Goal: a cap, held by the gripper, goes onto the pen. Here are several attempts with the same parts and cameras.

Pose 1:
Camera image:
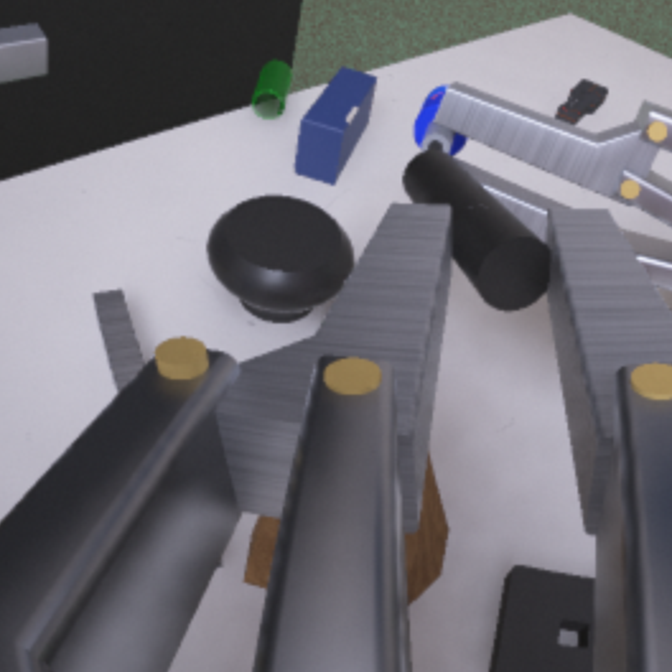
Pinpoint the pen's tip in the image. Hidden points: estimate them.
[431, 160]

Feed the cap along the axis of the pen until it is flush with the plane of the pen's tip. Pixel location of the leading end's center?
[438, 153]

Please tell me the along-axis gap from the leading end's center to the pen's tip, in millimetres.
17 mm

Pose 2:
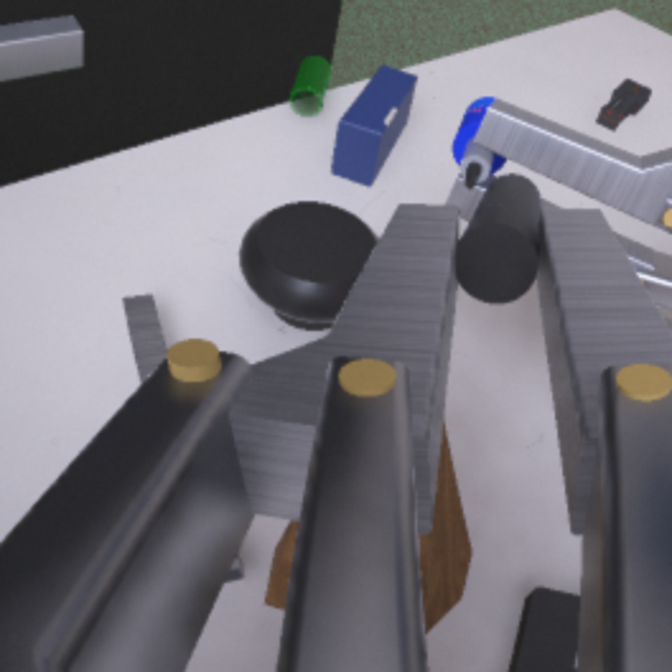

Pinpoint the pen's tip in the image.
[470, 184]

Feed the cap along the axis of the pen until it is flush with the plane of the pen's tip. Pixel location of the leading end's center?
[514, 185]

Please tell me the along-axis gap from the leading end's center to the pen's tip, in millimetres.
9 mm

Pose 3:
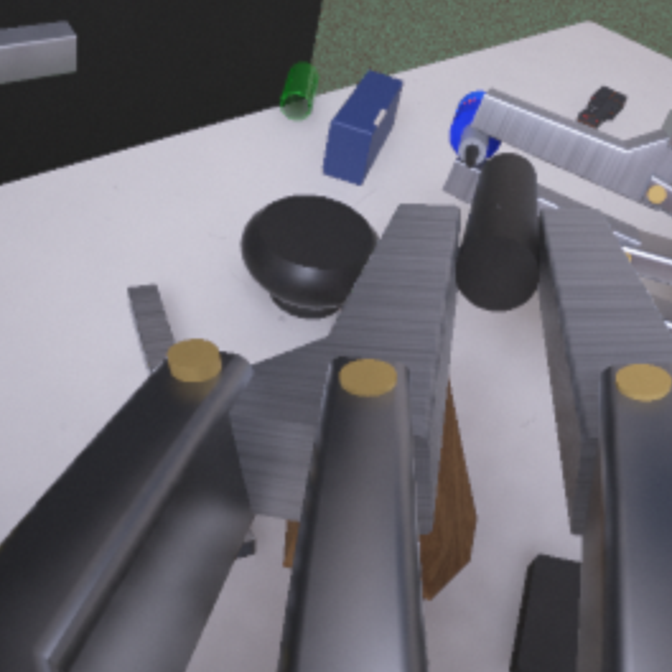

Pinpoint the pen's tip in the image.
[469, 163]

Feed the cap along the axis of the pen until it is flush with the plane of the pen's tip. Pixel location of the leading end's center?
[508, 151]

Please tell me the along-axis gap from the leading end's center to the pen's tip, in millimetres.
21 mm

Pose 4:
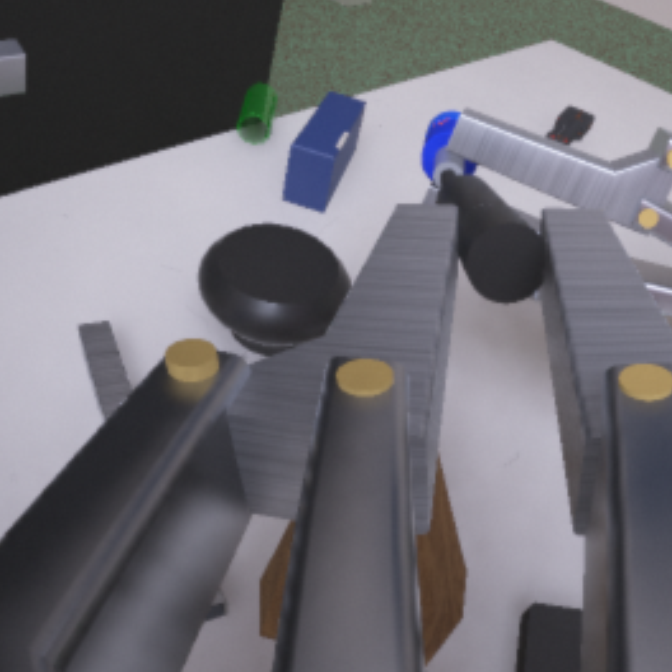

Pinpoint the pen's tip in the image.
[447, 189]

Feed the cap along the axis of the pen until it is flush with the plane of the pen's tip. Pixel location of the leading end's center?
[464, 189]

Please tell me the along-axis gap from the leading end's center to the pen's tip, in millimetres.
8 mm

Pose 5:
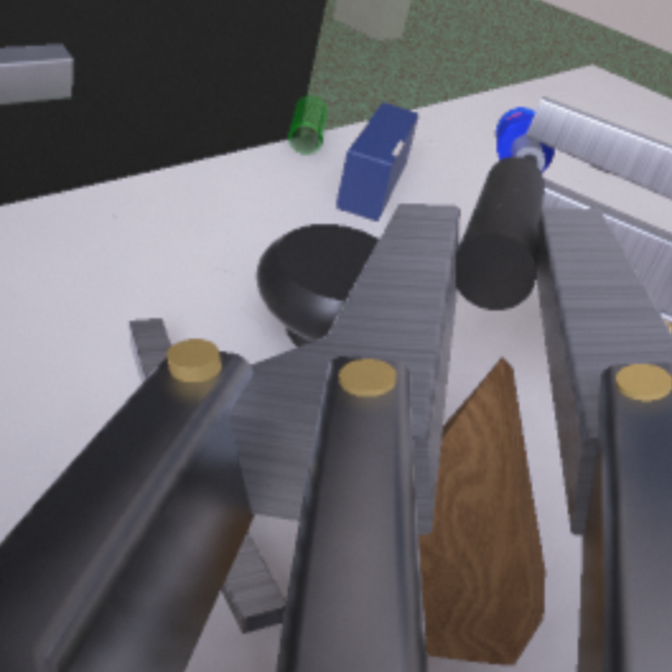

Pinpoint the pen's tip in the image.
[532, 171]

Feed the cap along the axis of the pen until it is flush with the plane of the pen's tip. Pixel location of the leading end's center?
[514, 176]

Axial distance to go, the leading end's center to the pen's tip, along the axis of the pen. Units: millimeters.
Unclear from nearly end-on: probably 2 to 17 mm. A side view would help.
